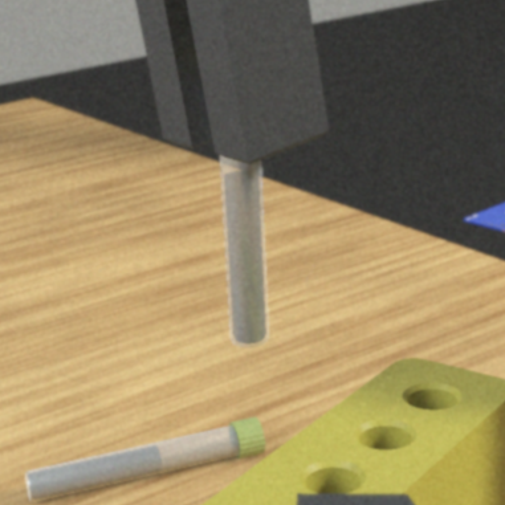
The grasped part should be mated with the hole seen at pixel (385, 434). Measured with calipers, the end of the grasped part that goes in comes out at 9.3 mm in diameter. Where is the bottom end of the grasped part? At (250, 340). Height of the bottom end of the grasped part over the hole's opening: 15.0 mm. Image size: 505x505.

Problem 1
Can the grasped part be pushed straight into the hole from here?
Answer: Not yet. Shift the grasped part 30 mm right and 20 mm towards the camera. Then guide it straight in.
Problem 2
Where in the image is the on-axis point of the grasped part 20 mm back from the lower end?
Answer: (245, 261)
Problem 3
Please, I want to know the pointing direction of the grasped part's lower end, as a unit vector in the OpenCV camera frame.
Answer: [0.06, 0.95, 0.30]
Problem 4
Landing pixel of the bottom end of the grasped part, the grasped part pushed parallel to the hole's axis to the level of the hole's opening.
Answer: (254, 397)
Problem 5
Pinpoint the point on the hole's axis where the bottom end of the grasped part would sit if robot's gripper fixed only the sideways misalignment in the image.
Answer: (383, 373)
